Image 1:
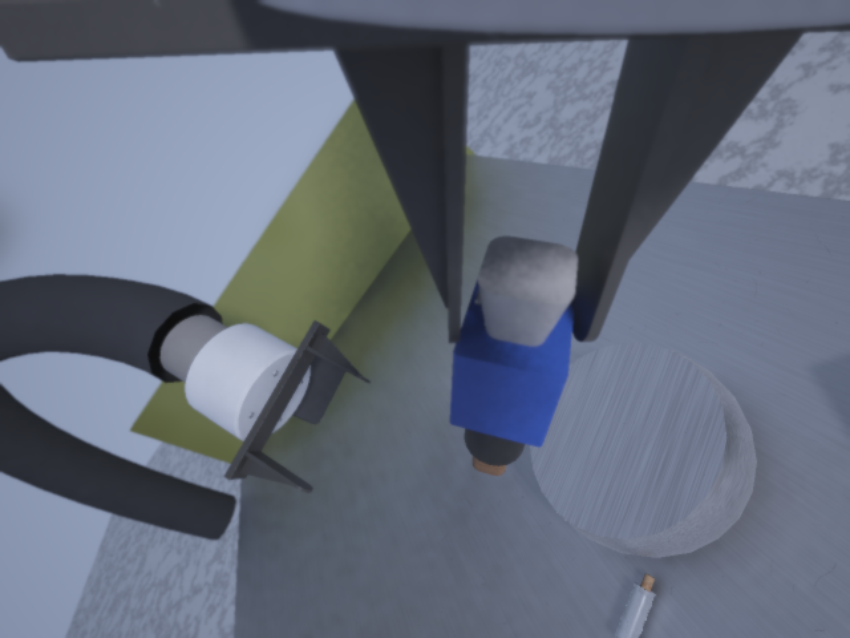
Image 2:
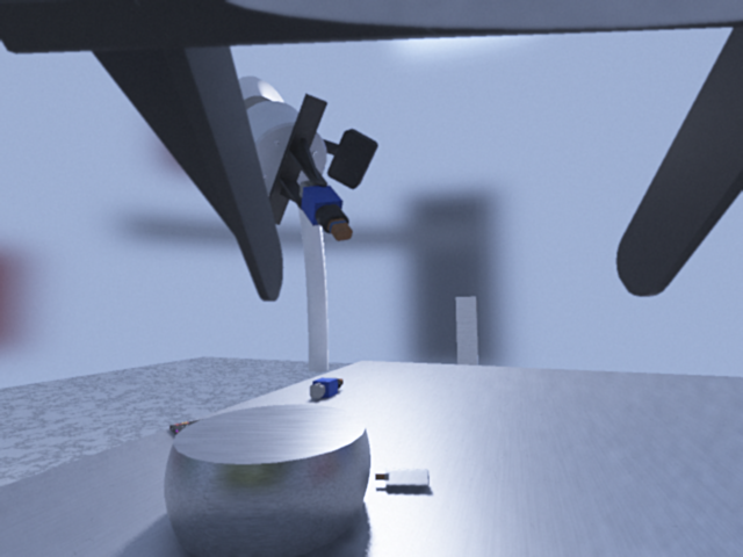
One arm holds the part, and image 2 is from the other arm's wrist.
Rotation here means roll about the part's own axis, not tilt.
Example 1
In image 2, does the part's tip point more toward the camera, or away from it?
Toward
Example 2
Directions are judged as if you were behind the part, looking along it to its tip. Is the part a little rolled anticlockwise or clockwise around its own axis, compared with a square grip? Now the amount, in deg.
16° clockwise
